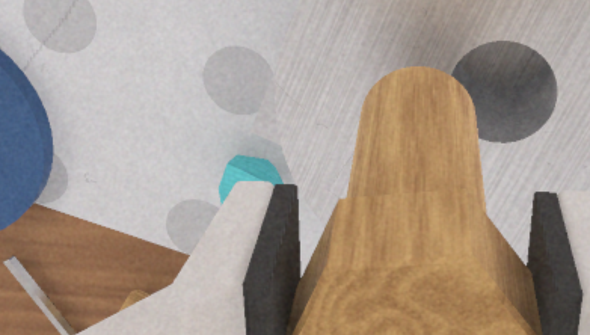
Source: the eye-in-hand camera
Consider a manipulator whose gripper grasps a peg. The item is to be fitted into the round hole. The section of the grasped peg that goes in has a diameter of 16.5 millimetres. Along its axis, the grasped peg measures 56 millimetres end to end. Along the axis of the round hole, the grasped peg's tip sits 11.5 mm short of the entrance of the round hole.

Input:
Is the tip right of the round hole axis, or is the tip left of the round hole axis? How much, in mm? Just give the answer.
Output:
left, 12.0 mm
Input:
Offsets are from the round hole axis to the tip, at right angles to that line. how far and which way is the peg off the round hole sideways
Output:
12.0 mm left
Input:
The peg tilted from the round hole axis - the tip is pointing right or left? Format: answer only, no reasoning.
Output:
left
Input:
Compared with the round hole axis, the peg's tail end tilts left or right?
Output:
right
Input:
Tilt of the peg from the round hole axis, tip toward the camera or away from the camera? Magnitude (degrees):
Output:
away, 1°
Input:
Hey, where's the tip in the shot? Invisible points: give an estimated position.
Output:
(418, 118)
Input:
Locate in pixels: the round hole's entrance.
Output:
(502, 93)
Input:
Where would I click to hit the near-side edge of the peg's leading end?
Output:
(422, 71)
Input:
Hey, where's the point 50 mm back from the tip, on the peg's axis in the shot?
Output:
(412, 323)
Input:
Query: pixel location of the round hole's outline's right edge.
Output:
(556, 99)
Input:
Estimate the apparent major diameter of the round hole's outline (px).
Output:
110 px
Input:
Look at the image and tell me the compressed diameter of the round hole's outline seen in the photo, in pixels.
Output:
101 px
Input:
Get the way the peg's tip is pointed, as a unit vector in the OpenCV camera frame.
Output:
[0.01, -0.46, 0.89]
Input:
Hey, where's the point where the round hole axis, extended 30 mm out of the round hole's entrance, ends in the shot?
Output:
(501, 182)
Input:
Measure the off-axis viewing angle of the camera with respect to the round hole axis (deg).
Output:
22°
